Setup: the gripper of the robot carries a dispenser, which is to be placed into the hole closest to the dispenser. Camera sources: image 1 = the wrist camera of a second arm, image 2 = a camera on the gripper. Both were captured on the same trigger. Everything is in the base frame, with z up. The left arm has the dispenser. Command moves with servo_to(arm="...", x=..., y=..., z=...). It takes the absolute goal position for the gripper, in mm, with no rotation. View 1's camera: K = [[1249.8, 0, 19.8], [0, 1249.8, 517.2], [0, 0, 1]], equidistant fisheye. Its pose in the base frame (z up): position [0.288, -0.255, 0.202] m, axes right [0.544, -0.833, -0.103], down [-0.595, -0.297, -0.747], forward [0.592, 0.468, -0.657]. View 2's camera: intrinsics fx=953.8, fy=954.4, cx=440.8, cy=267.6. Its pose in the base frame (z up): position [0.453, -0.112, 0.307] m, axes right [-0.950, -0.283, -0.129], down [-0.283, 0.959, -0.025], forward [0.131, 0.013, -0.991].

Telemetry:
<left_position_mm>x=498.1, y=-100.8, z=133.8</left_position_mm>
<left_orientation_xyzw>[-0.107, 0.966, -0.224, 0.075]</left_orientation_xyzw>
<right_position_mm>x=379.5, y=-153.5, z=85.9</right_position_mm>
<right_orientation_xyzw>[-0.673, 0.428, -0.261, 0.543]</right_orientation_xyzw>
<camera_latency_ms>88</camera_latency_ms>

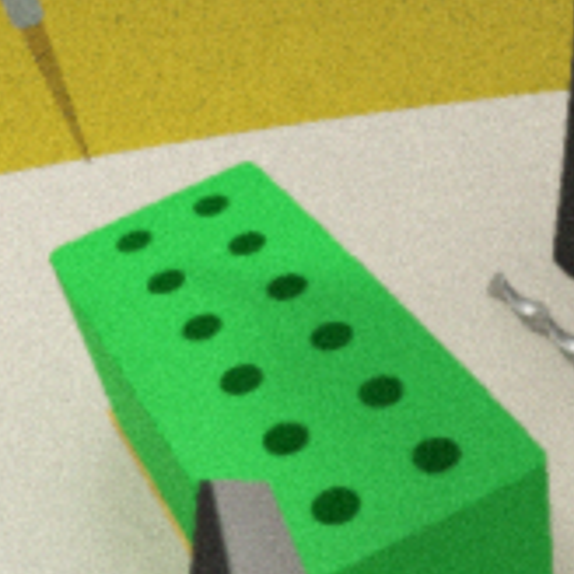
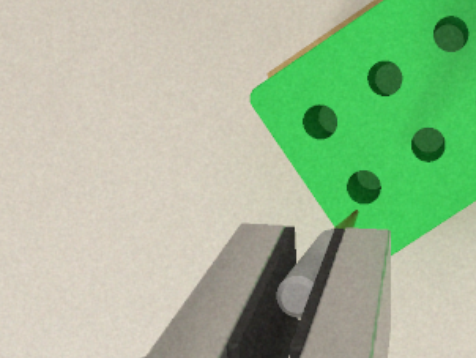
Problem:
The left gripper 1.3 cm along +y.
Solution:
servo_to(arm="left", x=498.1, y=-87.8, z=133.8)
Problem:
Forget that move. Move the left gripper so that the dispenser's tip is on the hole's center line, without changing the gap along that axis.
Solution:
servo_to(arm="left", x=498.8, y=-104.2, z=134.5)
